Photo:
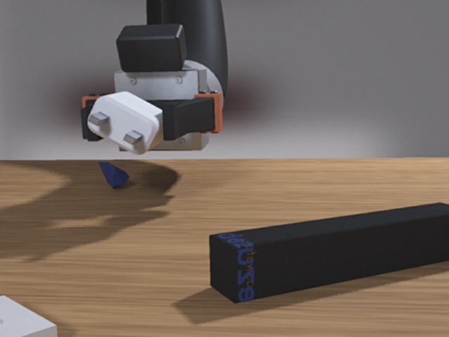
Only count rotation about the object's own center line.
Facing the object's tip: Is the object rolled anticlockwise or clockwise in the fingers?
Clockwise
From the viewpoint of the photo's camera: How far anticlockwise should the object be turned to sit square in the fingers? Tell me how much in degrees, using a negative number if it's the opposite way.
29
